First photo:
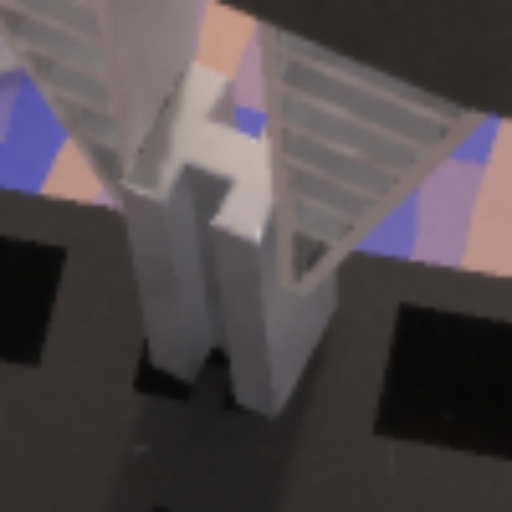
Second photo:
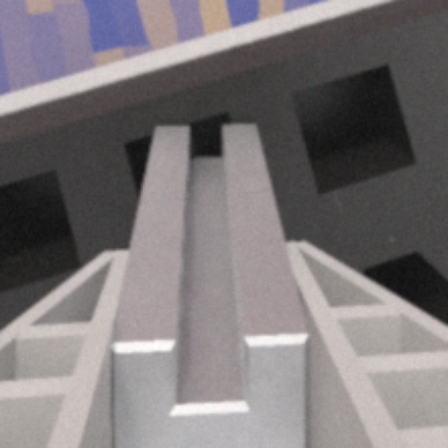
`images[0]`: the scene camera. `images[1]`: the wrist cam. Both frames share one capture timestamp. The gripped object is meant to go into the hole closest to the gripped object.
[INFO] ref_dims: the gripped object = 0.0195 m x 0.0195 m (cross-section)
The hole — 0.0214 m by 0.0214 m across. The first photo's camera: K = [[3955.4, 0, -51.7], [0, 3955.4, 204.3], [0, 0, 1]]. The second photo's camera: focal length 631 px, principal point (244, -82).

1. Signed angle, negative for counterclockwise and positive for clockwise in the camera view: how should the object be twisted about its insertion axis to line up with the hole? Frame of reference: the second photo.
-15°

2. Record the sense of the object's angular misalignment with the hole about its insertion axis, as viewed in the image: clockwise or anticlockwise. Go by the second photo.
clockwise

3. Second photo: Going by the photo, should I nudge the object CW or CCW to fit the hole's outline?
Nudge it 15° CCW.

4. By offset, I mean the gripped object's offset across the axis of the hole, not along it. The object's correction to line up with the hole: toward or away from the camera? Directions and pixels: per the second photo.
Away

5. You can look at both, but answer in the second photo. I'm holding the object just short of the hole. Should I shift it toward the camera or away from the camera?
I should shift it away from the camera.

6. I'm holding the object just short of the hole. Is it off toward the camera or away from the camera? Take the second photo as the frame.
It's off toward the camera.

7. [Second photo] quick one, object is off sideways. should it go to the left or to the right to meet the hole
to the left

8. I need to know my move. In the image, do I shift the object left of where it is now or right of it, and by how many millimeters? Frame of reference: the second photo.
Left of it, 3.1 mm

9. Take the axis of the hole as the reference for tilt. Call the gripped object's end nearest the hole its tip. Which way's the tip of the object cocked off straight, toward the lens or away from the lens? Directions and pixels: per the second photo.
Toward
